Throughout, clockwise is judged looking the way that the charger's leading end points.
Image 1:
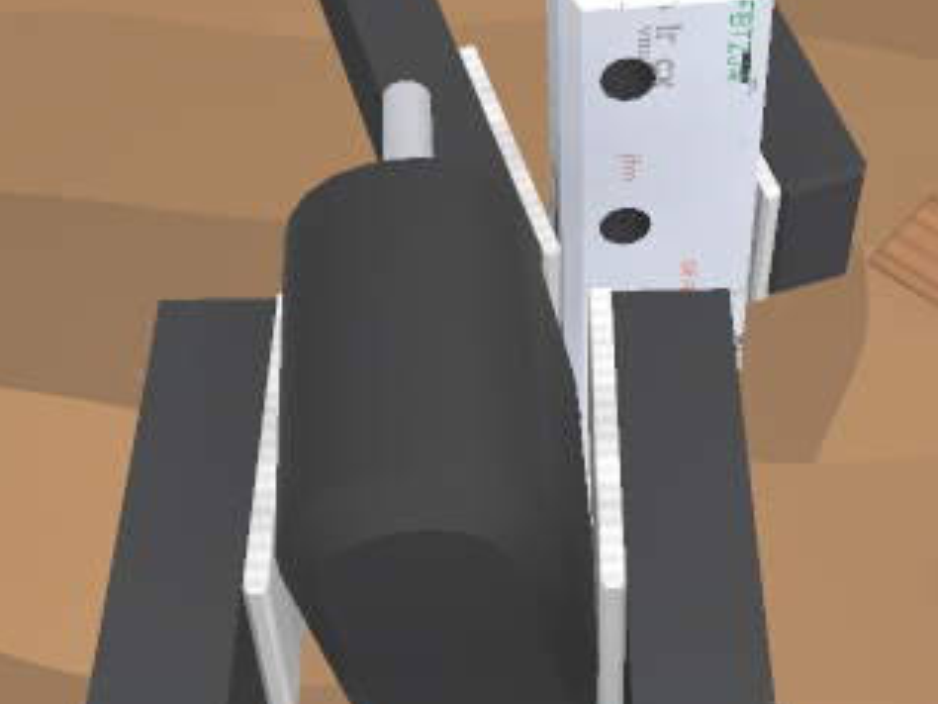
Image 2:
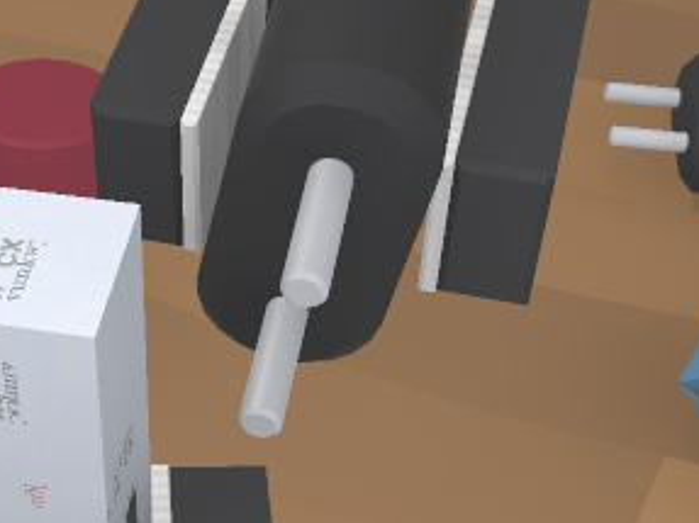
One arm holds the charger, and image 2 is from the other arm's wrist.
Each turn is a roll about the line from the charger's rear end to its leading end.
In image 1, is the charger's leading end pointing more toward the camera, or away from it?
Away
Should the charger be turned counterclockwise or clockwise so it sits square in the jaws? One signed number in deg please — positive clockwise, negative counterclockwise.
+11
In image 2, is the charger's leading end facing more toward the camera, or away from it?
Toward
